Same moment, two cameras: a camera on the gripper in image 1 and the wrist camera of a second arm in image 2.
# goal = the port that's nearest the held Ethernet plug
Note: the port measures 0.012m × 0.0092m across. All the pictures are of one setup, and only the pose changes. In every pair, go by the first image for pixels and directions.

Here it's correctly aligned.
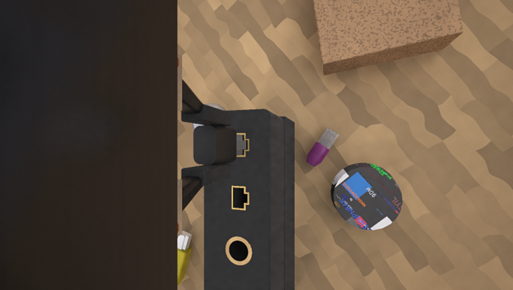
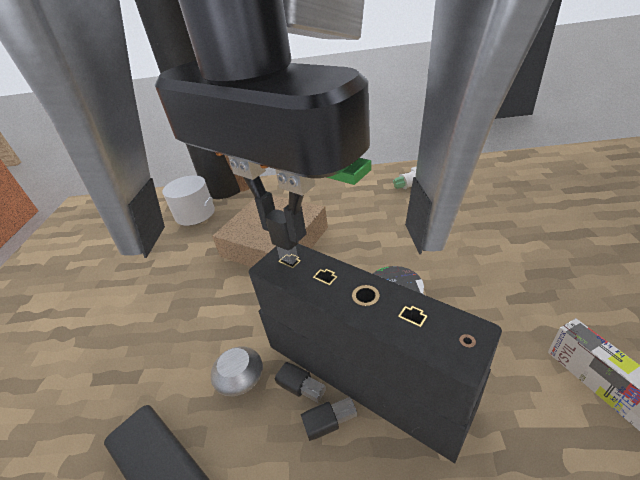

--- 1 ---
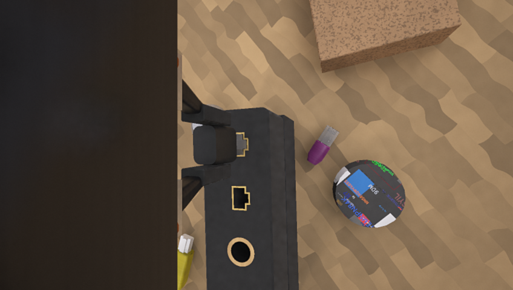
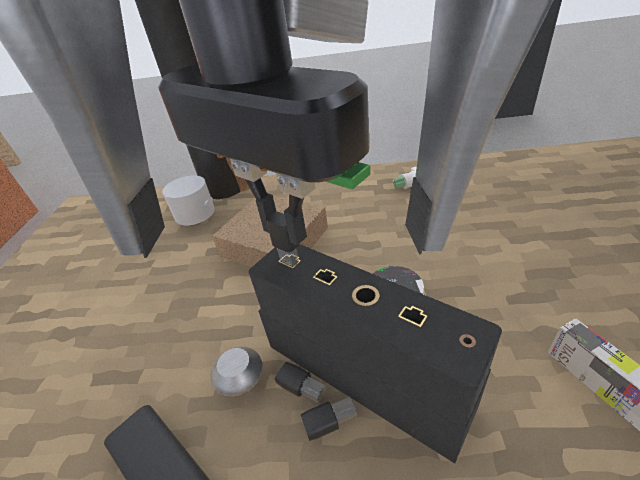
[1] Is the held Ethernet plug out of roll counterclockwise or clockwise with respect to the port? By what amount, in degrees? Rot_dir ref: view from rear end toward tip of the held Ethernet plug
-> 0 degrees
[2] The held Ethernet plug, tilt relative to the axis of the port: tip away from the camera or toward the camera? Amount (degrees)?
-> 0 degrees
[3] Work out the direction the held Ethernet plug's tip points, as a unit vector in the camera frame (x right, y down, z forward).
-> [0.31, -0.01, 0.95]
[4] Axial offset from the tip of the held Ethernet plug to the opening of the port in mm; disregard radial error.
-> 0.2 mm

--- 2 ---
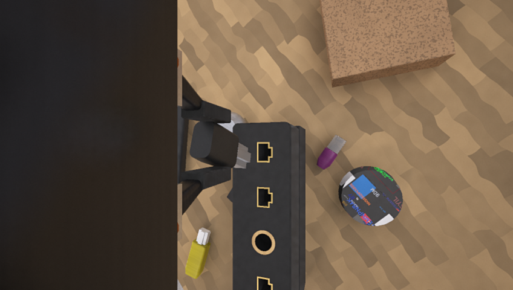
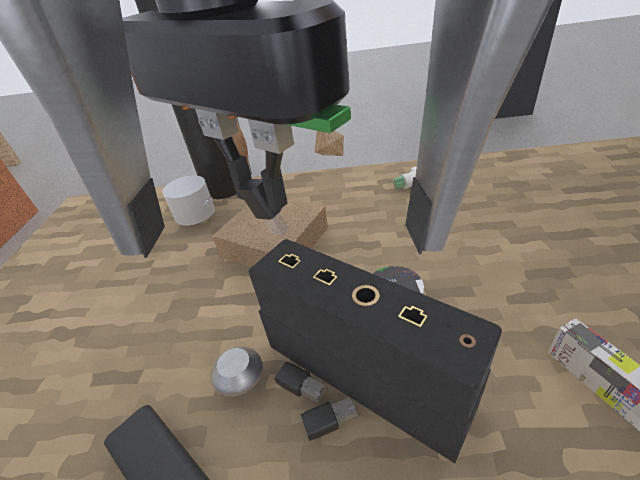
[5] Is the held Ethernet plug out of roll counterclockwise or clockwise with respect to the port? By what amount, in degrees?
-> 0 degrees
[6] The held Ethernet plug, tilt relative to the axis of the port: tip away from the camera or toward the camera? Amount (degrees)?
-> Toward, 6 degrees
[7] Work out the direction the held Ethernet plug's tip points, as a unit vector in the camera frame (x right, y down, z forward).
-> [0.42, 0.27, 0.87]
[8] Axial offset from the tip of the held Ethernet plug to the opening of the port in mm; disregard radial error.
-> 30.0 mm

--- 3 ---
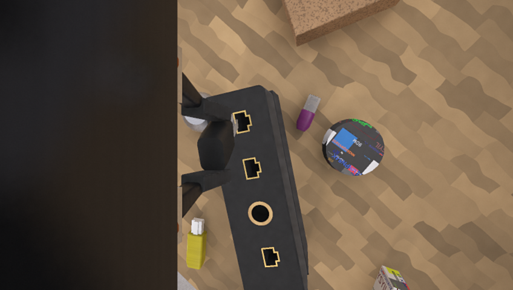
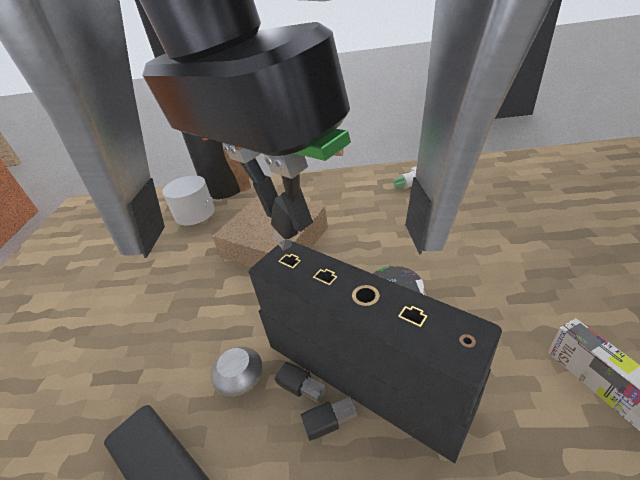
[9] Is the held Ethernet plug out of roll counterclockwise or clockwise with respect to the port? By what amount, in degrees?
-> Clockwise, 12 degrees
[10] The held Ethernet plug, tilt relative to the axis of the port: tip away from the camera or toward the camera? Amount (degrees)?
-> Away, 3 degrees
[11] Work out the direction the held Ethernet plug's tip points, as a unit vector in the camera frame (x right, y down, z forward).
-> [0.09, -0.45, 0.89]
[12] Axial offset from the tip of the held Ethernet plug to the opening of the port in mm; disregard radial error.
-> 18.8 mm

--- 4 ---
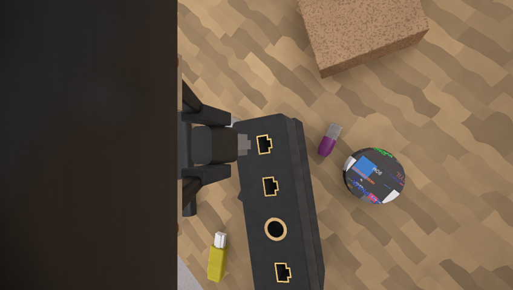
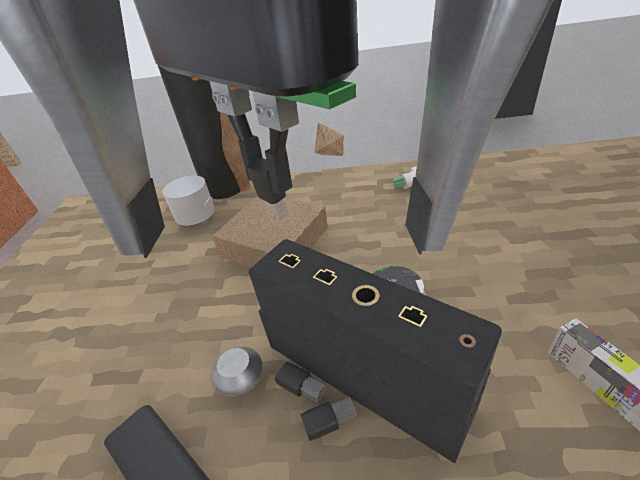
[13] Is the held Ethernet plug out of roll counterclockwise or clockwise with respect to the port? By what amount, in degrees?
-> Clockwise, 9 degrees
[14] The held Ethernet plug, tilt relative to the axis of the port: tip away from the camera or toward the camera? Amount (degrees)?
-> Toward, 6 degrees
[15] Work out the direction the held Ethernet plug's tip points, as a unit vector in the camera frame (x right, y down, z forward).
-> [0.42, -0.01, 0.91]
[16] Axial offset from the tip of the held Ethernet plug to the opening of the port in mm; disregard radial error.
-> 40.0 mm
